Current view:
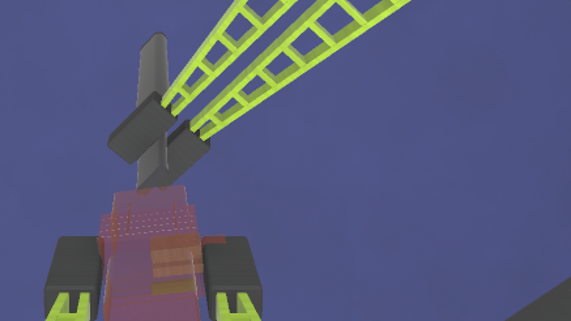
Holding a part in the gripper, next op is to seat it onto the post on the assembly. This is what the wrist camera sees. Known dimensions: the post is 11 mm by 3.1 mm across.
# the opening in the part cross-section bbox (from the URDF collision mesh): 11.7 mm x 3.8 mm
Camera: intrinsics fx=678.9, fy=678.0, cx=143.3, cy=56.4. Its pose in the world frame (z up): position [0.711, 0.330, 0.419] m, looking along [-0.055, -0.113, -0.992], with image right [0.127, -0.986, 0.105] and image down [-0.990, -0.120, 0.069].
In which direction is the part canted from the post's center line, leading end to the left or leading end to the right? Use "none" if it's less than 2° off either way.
none
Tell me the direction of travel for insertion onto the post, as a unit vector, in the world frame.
[0.22, -0.09, -0.97]
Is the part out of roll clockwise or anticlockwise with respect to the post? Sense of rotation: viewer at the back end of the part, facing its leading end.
Clockwise
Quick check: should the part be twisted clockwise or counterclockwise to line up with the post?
counterclockwise
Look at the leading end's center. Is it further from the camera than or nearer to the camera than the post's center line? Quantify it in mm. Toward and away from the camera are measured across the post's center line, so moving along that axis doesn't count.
Nearer, 0.2 mm
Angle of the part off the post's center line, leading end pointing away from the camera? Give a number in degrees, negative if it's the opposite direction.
4
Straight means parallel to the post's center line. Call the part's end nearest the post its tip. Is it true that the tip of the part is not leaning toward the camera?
Yes
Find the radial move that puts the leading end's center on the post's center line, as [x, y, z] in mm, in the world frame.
[-0.2, -0.1, 0.0]
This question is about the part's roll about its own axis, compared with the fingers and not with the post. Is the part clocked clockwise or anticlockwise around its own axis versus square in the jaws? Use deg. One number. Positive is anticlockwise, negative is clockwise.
7
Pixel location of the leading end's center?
(151, 205)
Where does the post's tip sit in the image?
(152, 182)
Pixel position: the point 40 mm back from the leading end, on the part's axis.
(151, 294)
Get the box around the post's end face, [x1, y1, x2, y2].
[139, 169, 164, 194]
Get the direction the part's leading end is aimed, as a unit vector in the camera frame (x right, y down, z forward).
[0.01, -0.20, 0.98]
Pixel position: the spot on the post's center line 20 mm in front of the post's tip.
(151, 220)
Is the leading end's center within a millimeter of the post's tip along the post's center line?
No
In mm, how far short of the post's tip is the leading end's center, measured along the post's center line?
13.4 mm
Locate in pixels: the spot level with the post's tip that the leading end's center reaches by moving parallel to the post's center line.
(151, 181)
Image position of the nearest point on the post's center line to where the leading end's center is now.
(151, 206)
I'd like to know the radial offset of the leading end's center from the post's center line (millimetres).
0.2 mm
